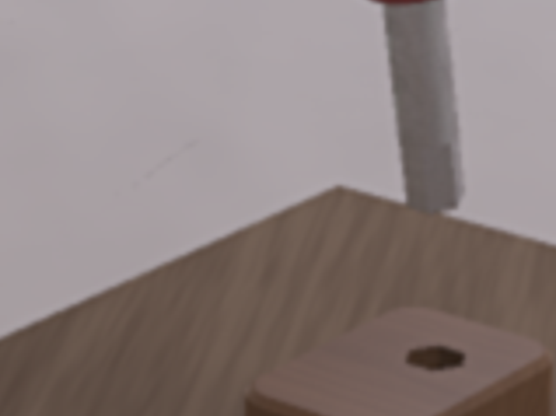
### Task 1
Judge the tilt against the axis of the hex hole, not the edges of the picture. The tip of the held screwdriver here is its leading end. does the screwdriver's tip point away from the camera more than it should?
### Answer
yes

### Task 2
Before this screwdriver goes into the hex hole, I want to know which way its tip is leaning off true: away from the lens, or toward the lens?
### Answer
Away from the lens

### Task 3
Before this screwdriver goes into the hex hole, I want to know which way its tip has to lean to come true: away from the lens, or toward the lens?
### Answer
Toward the lens

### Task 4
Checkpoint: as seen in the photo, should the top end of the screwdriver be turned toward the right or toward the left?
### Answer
right

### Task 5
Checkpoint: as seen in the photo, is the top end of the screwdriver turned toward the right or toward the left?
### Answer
left
